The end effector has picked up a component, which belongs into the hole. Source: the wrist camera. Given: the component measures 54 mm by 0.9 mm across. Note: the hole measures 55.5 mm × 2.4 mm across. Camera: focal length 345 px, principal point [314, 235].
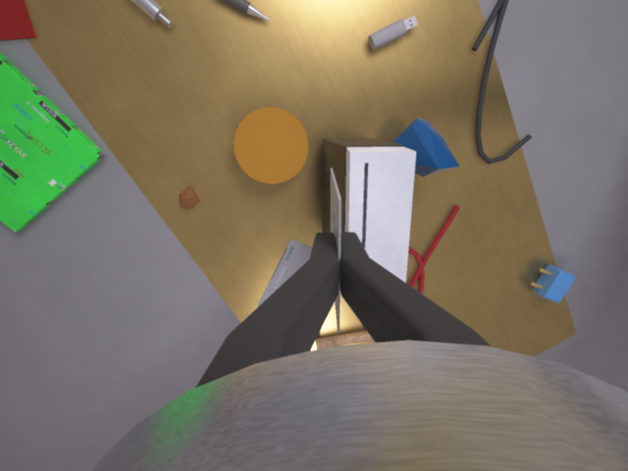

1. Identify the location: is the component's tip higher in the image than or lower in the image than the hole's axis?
lower

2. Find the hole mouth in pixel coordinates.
[364, 207]

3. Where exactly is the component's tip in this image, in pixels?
[331, 212]

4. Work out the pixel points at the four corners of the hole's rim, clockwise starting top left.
[364, 162], [368, 162], [365, 248], [361, 248]

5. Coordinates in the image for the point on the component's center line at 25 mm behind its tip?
[332, 224]

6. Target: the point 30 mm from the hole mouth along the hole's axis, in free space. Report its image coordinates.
[371, 220]

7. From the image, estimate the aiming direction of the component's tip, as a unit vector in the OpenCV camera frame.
[0.01, -0.31, 0.95]

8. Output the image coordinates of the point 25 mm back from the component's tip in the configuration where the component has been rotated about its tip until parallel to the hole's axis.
[332, 225]

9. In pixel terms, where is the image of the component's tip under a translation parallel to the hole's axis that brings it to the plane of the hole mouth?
[330, 208]
